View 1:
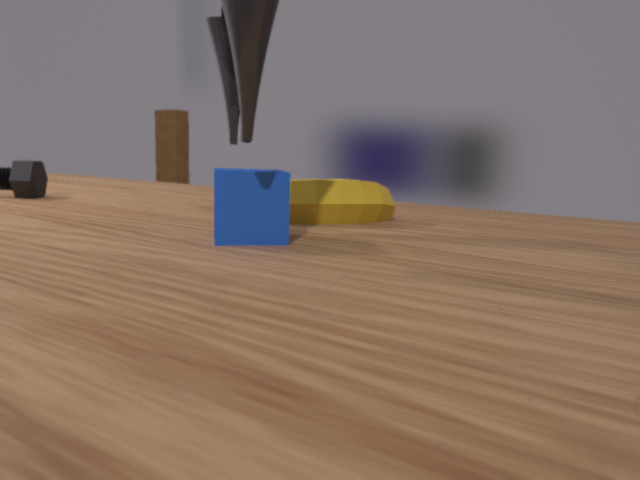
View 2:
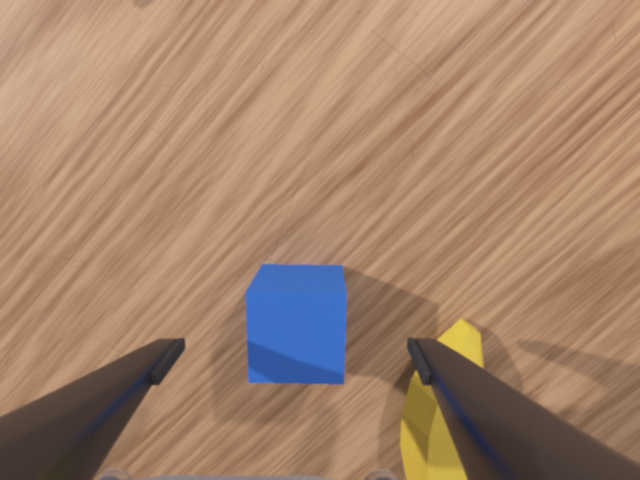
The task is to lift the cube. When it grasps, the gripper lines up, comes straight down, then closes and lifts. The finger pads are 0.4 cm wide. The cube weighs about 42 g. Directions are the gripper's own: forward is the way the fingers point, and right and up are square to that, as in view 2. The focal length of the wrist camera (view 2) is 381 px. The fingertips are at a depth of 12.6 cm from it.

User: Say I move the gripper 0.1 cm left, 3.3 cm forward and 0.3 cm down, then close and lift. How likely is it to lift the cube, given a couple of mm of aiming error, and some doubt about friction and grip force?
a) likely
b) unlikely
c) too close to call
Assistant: a

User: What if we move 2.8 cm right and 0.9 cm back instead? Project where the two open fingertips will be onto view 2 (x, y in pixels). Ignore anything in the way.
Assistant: (266, 357) and (506, 357)

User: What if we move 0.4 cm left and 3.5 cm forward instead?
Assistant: (206, 302) and (379, 301)
